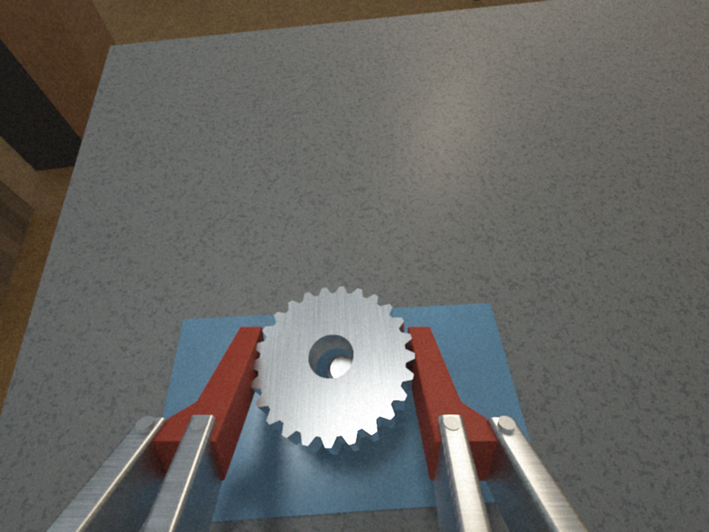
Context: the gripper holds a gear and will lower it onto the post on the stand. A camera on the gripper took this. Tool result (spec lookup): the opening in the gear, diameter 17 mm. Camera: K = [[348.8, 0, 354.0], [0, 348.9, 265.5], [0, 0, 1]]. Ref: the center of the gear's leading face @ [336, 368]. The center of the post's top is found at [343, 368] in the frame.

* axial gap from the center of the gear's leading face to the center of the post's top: 10.5 mm
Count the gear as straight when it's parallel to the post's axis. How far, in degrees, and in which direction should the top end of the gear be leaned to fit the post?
7° to the right
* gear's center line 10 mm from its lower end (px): [332, 358]
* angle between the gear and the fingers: 63°
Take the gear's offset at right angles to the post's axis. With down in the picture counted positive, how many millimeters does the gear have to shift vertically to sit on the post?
-2.8 mm
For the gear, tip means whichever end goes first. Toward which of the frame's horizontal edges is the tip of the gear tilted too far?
Toward the bottom edge
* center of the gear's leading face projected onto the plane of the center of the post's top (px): [337, 375]
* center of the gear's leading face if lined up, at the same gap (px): [342, 361]
